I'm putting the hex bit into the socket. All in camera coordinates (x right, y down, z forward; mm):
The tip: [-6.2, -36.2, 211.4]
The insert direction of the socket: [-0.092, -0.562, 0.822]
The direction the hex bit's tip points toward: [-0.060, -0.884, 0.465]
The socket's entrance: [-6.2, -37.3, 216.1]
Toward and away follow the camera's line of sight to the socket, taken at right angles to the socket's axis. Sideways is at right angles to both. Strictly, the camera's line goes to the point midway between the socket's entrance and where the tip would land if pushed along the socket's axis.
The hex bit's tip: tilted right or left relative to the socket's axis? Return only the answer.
right

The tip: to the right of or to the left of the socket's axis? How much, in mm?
0.2 mm left

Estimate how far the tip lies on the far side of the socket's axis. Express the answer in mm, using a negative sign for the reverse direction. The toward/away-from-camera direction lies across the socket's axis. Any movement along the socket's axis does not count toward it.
-1.8

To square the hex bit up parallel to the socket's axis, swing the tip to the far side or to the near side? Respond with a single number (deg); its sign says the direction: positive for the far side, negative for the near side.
+28
